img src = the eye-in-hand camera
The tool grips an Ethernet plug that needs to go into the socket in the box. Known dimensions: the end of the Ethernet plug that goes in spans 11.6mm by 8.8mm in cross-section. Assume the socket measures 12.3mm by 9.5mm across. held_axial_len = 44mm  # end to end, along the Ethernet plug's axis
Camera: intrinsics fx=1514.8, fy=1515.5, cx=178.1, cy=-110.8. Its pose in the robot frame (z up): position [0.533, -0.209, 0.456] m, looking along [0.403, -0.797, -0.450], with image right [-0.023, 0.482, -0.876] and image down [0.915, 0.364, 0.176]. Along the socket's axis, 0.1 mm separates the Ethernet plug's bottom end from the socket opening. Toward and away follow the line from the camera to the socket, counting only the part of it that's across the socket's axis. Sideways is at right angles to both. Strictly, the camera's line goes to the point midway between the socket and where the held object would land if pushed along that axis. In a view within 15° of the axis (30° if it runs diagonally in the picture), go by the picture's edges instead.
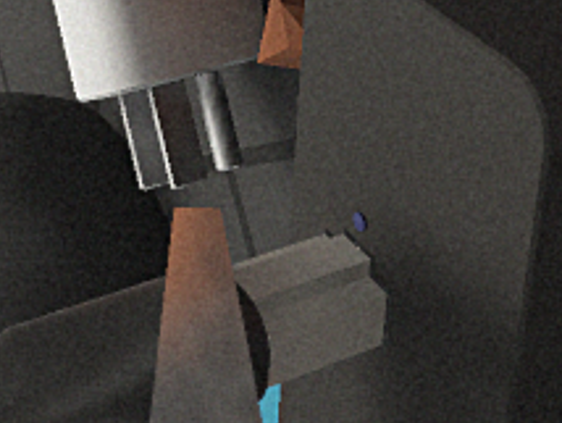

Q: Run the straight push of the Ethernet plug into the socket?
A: Yes. It's lined up and straight, so slide it straight in.
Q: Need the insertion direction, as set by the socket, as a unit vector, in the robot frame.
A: [0.00, 0.00, -1.00]
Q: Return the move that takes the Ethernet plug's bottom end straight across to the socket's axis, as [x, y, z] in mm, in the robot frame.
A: [0.0, 0.0, 0.0]
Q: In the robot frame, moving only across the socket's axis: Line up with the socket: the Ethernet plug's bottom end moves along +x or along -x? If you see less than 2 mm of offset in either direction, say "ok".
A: ok
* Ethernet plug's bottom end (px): [354, 287]
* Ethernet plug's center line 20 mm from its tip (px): [193, 344]
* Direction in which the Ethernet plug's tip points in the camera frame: [0.88, -0.18, 0.45]
